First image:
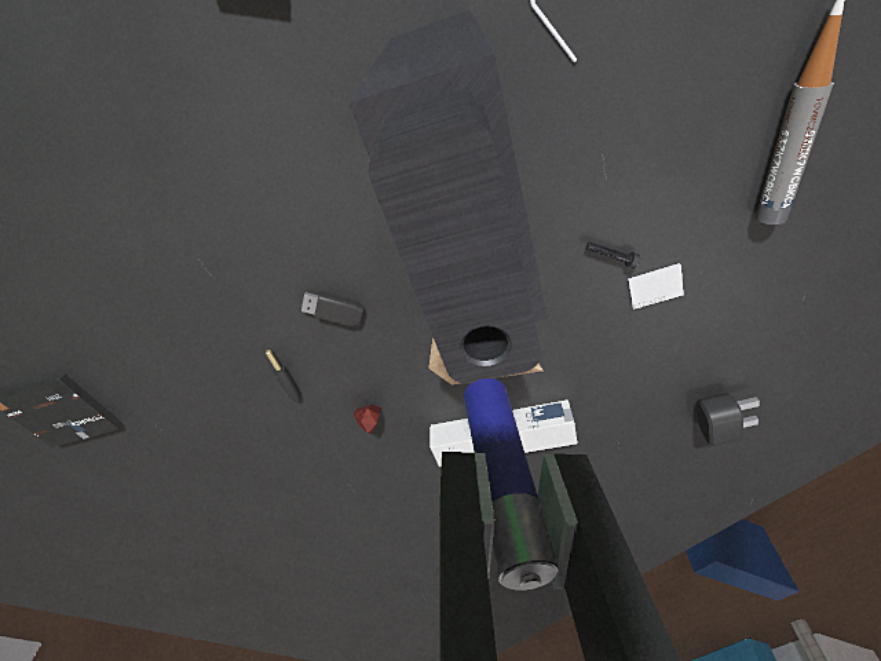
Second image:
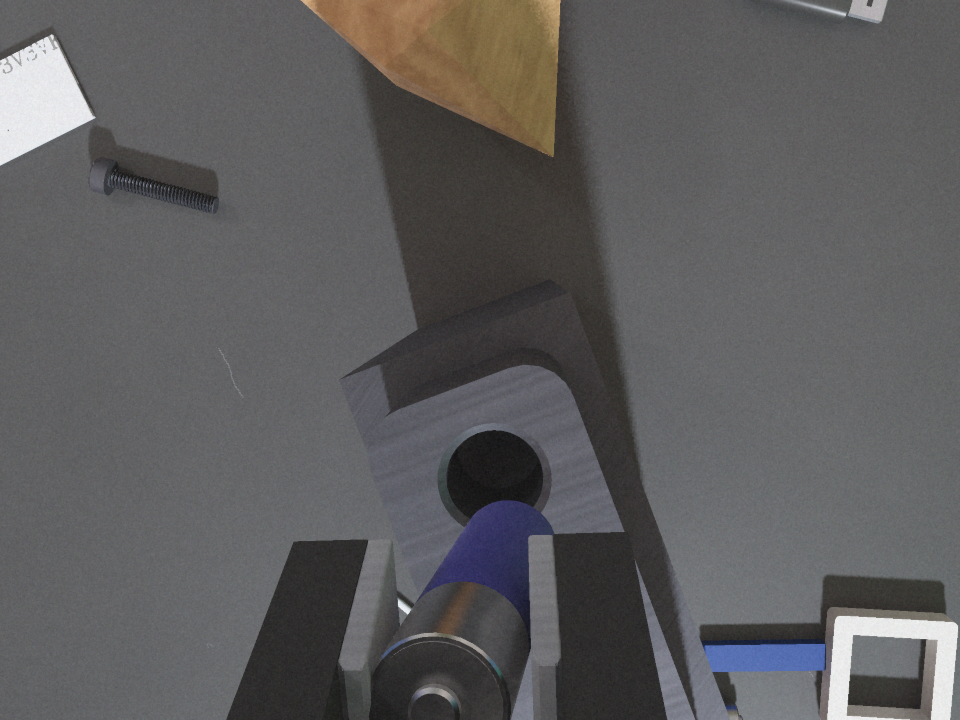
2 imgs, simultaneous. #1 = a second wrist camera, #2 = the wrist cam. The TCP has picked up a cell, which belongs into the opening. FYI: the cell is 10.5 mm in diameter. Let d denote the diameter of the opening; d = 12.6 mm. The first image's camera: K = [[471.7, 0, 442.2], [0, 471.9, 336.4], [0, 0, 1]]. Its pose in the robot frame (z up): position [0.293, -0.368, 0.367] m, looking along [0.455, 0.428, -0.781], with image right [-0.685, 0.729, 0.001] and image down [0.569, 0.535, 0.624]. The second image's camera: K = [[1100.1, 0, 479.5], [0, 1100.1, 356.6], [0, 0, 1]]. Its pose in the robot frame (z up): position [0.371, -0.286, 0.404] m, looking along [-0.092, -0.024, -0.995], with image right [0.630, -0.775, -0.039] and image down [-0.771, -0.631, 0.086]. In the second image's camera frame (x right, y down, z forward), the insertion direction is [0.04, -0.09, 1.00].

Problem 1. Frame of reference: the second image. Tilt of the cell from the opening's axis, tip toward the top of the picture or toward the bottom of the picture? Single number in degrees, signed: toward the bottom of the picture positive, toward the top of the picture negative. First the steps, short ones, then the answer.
Tip at (509, 546)
30 mm back along its center line: (467, 639)
If it were straight, that would be at (505, 640)
The difference has a component of 0.4 px toward the bottom of the picture
At about 11.78 px/mm, that's 0.4 / 11.78 = 0.0 mm
Its rear end leans asin(0.0 / 30) = 0° that way
=> 0
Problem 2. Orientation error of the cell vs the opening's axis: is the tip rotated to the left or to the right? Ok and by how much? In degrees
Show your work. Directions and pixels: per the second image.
Tip at (509, 546)
30 mm back along its center line: (467, 639)
If it were straight, that would be at (505, 640)
The difference has a component of 37.9 px to the left
At about 12.09 px/mm, that's 37.9 / 12.09 = 3.1 mm
Its rear end leans asin(3.1 / 30) = 6° that way, so its tip points to the right
=> right, 6 degrees
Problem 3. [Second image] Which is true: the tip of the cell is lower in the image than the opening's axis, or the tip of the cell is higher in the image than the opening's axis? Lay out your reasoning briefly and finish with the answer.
Tip at (509, 546), opening at (494, 479)
Gap along the axis ≈ 21.5 mm
Pushed straight in, it lands at (511, 503)
Its miss has a component of 23.7 px toward the bottom of the picture
Scale that way ≈ 7.64 px/mm
Offset = 23.7 / 7.64 = 3.1 mm
=> lower
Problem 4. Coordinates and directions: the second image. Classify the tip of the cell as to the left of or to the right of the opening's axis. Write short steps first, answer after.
Tip at (509, 546), opening at (494, 479)
Gap along the axis ≈ 21.5 mm
Pushed straight in, it lands at (511, 503)
Its miss has a component of 17.4 px to the right
Scale that way ≈ 7.75 px/mm
Offset = 17.4 / 7.75 = 2.2 mm
=> right
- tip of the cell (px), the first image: (484, 392)
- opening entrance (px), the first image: (485, 346)
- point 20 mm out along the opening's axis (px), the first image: (491, 397)
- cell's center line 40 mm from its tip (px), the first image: (523, 554)
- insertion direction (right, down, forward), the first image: [0.00, -0.62, 0.78]
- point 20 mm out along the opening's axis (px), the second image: (489, 515)
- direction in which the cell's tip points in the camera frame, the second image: [0.14, -0.09, 0.99]
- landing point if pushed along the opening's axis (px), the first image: (479, 337)
